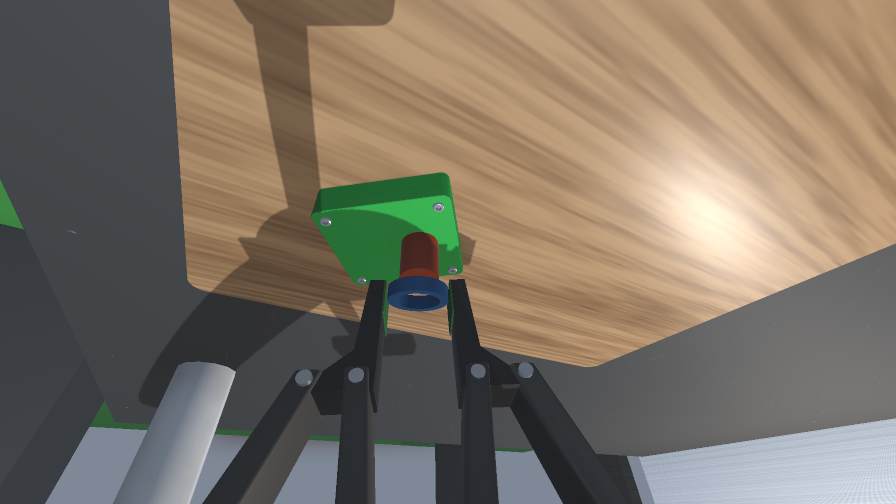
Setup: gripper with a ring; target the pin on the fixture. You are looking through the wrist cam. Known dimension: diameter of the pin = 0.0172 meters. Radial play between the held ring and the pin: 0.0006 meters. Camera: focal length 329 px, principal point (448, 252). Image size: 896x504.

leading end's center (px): (418, 287)
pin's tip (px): (419, 279)
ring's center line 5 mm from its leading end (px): (418, 299)
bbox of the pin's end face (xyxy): [399, 268, 439, 290]
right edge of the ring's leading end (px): (447, 288)
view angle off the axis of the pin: 56 deg
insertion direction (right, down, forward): [-0.04, -0.78, 0.62]
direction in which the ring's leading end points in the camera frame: [-0.01, -0.88, 0.47]
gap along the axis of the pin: 4 mm
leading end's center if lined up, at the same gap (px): (419, 287)
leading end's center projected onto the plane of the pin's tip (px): (418, 279)
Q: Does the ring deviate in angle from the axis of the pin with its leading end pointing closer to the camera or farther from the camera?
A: closer
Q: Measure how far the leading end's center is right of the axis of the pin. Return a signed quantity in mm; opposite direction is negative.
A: 0
